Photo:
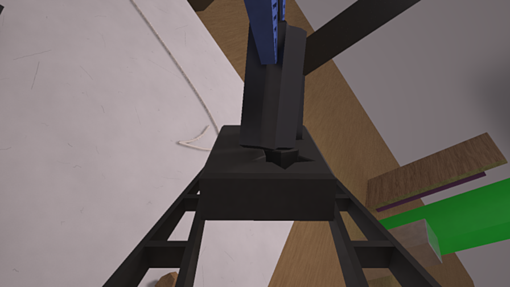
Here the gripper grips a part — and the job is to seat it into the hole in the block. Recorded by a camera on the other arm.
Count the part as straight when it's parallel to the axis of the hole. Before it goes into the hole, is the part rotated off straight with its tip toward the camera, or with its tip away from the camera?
It's rotated with its tip toward the camera.

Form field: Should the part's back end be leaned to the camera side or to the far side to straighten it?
The back end should be leaned 11° to the camera side.

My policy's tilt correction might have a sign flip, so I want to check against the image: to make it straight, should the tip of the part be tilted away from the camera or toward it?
The tip should be tilted away from the camera.

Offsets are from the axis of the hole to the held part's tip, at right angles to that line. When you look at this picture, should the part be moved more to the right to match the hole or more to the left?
right

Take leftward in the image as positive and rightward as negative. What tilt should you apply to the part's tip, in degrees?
-4°

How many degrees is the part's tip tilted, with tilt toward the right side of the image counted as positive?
-4°
